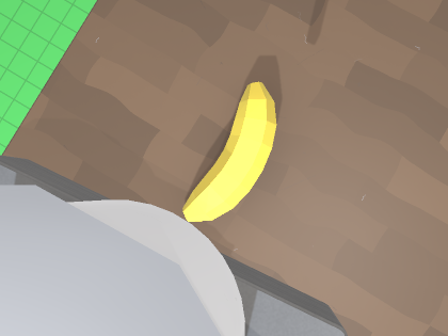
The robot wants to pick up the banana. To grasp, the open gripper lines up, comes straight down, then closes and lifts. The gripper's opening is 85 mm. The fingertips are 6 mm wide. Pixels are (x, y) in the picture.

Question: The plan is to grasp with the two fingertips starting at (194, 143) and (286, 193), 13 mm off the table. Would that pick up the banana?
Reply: Yes
